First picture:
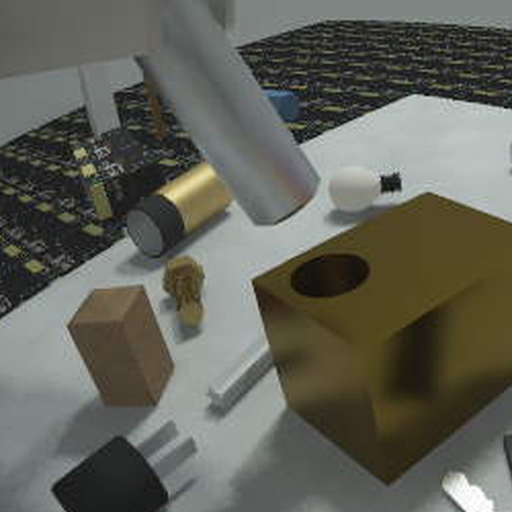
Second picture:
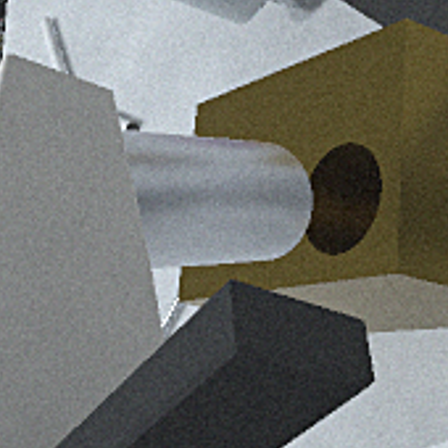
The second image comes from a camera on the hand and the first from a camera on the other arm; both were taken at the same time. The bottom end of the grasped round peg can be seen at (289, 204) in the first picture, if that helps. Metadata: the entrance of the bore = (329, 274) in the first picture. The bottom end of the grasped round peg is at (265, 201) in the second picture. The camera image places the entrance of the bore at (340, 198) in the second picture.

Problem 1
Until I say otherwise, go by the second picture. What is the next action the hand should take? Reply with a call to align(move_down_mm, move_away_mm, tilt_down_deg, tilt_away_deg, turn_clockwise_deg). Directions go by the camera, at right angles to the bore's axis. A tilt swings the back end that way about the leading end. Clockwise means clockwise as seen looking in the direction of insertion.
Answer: align(-4.9, 7.4, -8, 22, 0)
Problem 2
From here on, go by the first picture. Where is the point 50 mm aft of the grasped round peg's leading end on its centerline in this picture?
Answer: (193, 66)
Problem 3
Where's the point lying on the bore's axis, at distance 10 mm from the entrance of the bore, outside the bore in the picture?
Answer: (324, 246)
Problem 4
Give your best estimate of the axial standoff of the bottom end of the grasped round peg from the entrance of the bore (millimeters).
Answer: 24.5 mm
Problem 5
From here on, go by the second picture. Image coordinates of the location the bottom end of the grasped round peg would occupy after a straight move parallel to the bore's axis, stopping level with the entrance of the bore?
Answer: (355, 226)
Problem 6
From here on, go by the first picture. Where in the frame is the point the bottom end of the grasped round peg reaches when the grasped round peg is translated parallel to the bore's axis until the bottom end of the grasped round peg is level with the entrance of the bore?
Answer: (303, 274)
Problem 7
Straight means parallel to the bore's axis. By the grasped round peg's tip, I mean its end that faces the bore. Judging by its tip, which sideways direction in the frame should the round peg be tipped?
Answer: Left
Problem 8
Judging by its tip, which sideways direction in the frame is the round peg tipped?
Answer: Right
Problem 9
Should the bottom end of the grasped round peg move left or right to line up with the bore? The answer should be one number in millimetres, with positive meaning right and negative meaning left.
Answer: 8.2
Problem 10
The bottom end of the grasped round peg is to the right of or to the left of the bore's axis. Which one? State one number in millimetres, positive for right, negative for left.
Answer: -8.2
